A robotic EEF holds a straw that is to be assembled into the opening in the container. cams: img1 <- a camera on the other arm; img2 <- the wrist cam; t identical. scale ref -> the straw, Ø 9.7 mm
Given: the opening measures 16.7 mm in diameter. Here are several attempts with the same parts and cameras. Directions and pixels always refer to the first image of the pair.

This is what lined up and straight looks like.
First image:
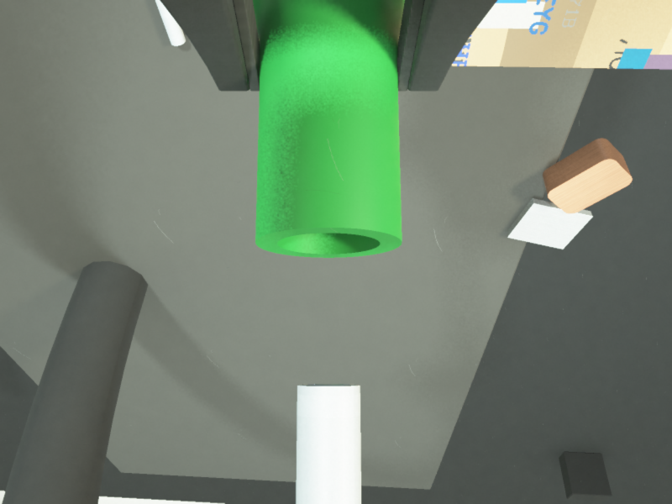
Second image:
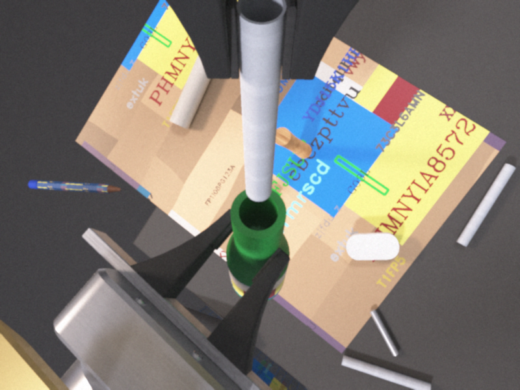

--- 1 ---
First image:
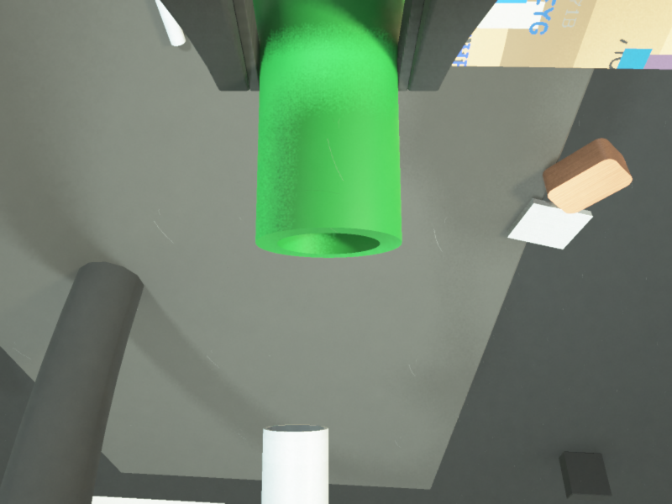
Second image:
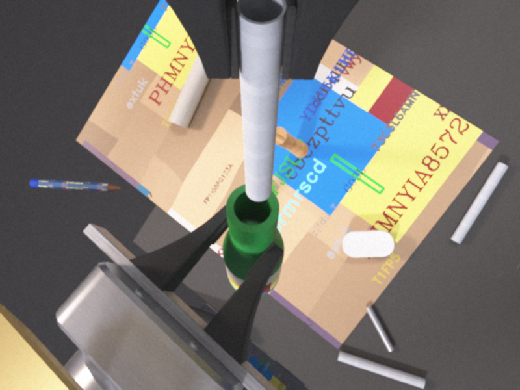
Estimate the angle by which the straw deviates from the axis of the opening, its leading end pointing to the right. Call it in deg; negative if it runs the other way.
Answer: 0

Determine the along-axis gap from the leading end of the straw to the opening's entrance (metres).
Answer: 0.028 m
